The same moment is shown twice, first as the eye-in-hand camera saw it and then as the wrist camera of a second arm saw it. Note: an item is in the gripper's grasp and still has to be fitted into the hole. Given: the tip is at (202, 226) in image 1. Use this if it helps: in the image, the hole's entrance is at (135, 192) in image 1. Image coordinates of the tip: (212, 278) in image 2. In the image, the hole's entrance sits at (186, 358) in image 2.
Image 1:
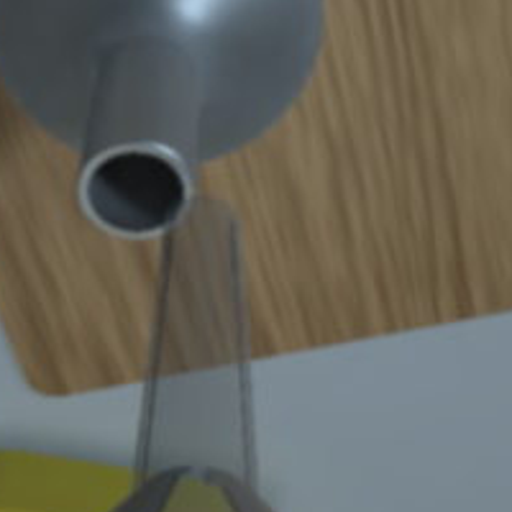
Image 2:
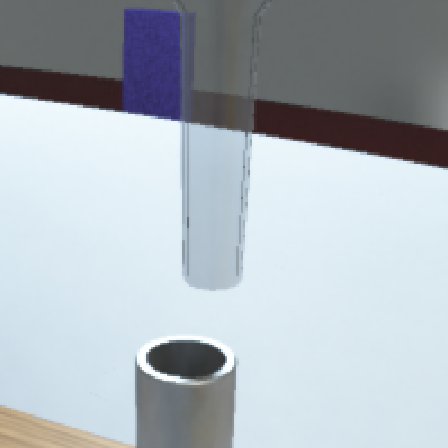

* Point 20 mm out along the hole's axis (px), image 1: (125, 289)
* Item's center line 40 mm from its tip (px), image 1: (195, 482)
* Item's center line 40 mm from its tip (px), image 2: (220, 36)
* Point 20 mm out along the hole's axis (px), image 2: (188, 242)
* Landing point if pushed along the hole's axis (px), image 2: (210, 334)
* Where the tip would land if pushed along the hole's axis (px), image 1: (202, 179)

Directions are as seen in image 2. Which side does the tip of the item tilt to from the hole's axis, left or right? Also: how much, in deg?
Right, 0.4°

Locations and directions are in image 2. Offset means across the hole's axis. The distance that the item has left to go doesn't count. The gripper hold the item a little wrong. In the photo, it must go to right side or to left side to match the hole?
Left side

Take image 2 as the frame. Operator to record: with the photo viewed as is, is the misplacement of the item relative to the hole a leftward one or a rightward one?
Rightward

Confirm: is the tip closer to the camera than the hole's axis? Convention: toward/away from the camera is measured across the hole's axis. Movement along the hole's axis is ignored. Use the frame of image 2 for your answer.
No

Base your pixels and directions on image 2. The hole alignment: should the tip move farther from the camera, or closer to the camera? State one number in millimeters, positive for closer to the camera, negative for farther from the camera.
+9

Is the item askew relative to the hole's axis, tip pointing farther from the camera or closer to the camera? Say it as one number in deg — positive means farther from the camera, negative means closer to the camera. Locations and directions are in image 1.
+0.1

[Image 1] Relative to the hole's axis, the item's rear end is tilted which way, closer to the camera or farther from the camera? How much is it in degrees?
Closer, 0.1°
